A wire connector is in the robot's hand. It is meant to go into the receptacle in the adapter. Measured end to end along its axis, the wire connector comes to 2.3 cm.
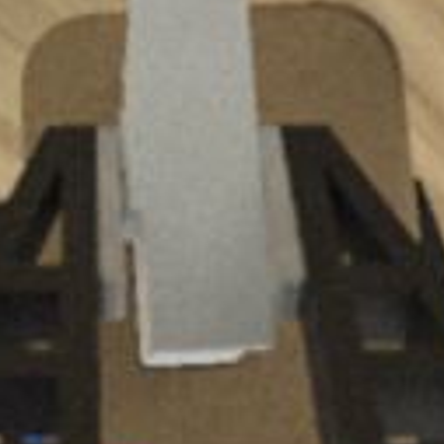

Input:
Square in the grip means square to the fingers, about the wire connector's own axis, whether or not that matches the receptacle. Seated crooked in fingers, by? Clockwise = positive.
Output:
-3°
